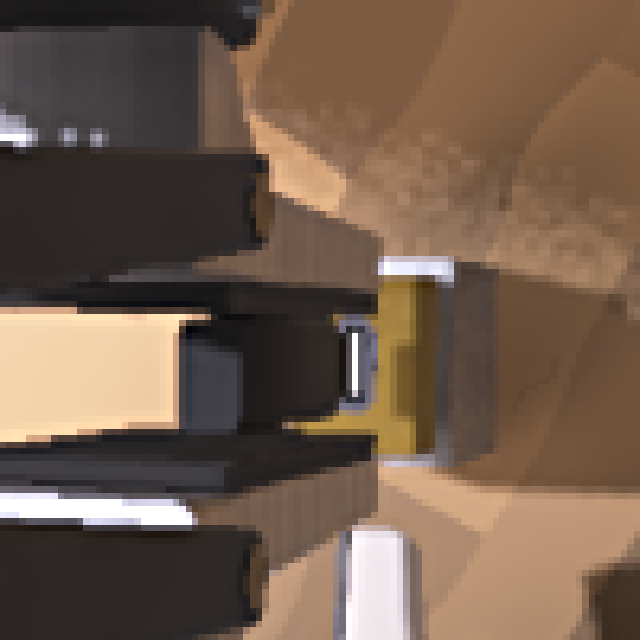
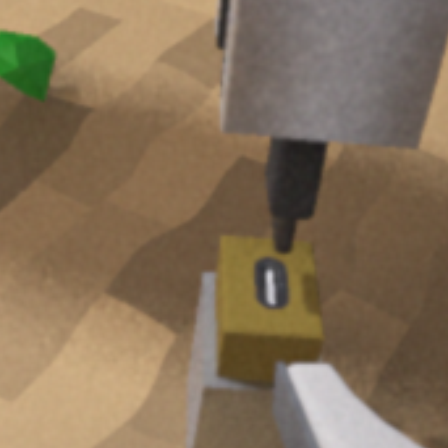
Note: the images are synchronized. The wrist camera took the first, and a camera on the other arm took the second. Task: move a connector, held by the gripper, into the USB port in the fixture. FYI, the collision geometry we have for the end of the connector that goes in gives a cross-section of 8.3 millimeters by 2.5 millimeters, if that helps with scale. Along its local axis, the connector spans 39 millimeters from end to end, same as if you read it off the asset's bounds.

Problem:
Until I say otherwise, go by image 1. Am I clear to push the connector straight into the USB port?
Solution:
Yes. It's lined up and straight, so slide it straight in.
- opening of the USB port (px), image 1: (354, 364)
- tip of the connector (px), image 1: (331, 366)
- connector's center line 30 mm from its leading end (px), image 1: (240, 373)
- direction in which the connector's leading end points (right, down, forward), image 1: [0.31, 0.00, 0.95]
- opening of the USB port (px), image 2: (271, 282)
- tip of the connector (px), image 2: (281, 235)
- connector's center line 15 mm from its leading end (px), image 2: (297, 146)
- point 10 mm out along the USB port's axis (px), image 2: (282, 230)
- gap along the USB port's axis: 9.0 mm
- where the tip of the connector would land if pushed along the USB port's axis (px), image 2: (271, 282)
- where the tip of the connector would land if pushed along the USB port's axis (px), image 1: (354, 364)
